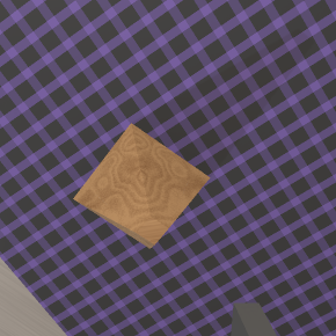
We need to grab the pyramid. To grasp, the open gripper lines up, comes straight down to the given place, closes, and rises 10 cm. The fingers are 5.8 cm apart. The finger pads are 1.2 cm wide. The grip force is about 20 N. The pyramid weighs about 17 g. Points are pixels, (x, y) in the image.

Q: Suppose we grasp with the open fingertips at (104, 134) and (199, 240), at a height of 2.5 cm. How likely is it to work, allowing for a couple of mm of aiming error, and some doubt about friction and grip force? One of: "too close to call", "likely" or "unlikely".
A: too close to call
